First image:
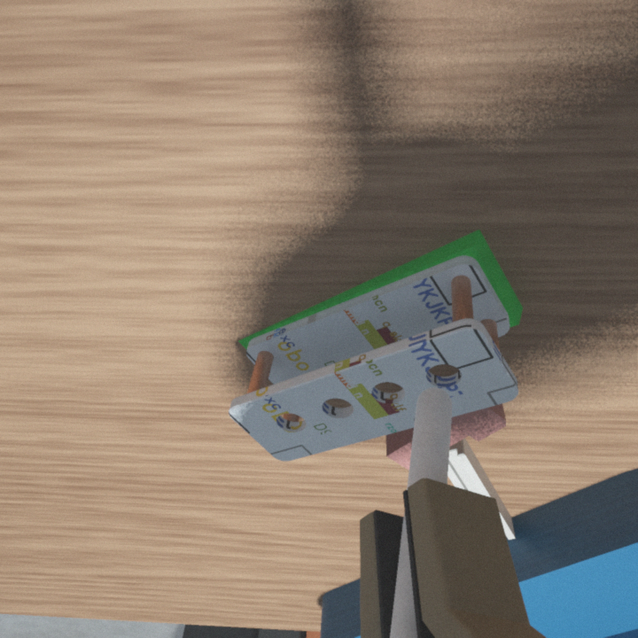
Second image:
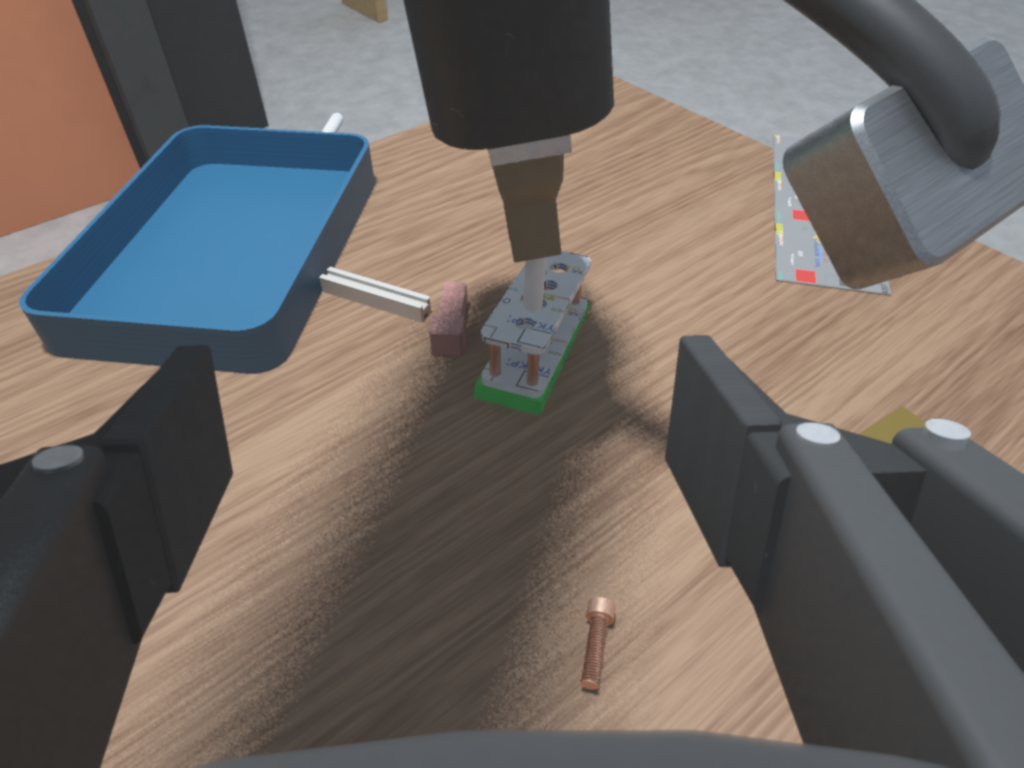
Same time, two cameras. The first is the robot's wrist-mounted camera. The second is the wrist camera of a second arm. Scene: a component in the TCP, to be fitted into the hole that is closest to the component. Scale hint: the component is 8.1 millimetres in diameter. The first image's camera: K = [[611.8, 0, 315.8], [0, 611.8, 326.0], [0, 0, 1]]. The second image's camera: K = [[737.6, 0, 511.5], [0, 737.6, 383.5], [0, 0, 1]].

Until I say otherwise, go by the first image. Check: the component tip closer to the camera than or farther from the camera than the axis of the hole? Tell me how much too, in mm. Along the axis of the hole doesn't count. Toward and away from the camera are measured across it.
Closer, 2 mm

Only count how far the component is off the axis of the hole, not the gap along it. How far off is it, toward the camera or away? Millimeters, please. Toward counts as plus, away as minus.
+2 mm
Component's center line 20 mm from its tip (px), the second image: (535, 267)
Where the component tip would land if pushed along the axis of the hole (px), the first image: (435, 371)
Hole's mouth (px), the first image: (443, 376)
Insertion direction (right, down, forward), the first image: [0.13, -0.69, 0.71]

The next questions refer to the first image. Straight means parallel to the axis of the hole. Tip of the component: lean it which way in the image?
Left

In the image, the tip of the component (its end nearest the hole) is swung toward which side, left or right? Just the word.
right

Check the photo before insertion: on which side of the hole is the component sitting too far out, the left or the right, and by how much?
The left, 2 mm
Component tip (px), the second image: (532, 310)
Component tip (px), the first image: (435, 391)
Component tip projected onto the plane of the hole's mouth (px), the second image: (531, 323)
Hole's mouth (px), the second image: (525, 323)
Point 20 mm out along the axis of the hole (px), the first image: (445, 443)

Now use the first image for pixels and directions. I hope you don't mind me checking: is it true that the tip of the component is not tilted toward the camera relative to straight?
No

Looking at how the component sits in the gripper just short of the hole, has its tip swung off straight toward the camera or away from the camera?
Its tip has swung 1.8° toward the camera.
